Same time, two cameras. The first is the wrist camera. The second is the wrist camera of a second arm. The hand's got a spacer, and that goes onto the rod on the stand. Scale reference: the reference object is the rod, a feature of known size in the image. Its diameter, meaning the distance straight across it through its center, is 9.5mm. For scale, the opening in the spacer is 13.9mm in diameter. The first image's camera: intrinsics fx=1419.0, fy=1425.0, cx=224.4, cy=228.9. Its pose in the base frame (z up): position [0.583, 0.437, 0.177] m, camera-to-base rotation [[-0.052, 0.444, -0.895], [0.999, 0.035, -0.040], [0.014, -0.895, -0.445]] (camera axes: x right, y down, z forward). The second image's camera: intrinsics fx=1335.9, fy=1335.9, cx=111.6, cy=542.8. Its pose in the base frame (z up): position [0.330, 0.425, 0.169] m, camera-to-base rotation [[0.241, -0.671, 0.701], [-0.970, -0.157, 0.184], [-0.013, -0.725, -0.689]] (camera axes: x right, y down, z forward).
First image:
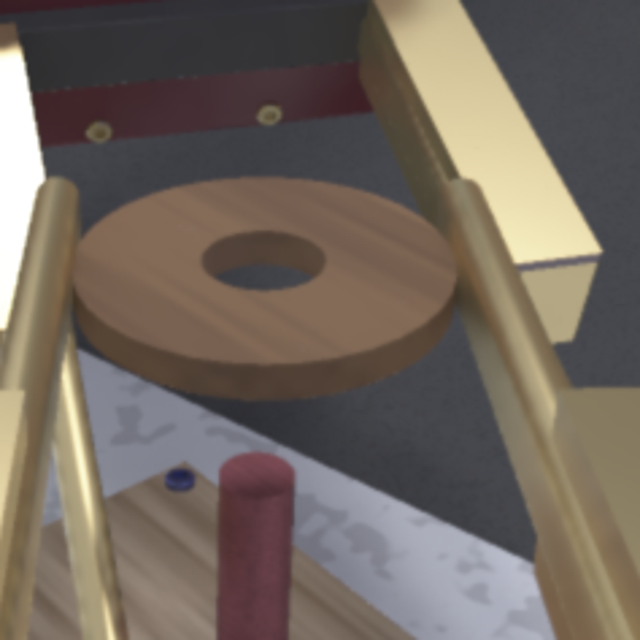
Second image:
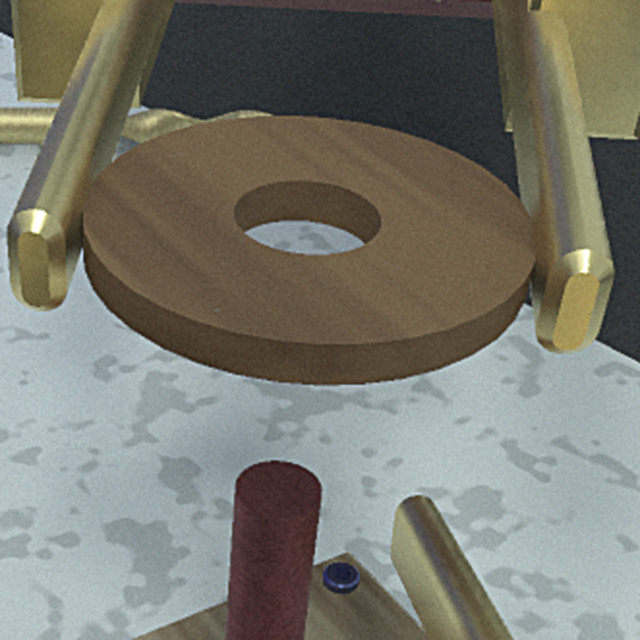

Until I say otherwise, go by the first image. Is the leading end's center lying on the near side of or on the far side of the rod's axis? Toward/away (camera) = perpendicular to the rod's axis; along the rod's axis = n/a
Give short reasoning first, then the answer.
The first image: leading end at (263, 294), rod at (257, 474)
The second image: leading end at (302, 257), rod at (278, 488)
Let g be the gap along the axis, d the offset away from the first image's camera, and s the offset to the right in the first image
s ≈ 0.1 mm
In the first image it looks 19.8 mm out along the axis: 0.81 g + 0.59 d = 19.8
In the second image it looks 22.4 mm out along the axis: 0.76 g - 0.65 d + 0.05 s = 22.4
Solving: g = 26.8 mm, d = -3.2 mm
Answer: near side
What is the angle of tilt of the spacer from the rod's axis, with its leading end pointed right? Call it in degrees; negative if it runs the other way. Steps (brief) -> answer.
Leading end at (263, 294)
10 mm back along its center line: (263, 214)
If it were straight, that would be at (265, 213)
The difference has a component of 2.0 px left
At about 9.19 px/mm, that's 2.0 / 9.19 = 0.2 mm
Its top leans asin(0.2 / 10) = 1° that way, so its leading end points right
Answer: 1
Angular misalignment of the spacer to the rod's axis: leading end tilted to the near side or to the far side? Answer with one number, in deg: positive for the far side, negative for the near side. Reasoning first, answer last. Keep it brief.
If it were straight, the spacer would be seen about 61° from end-on
It's seen about 60° from end-on
Its top leans 61 - 60 = 1° to the near side, so its leading end points to the far side
Answer: 1
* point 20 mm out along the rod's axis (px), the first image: (261, 333)
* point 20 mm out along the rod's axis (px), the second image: (293, 335)
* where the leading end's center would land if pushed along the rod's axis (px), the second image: (281, 469)
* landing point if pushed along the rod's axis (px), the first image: (257, 490)
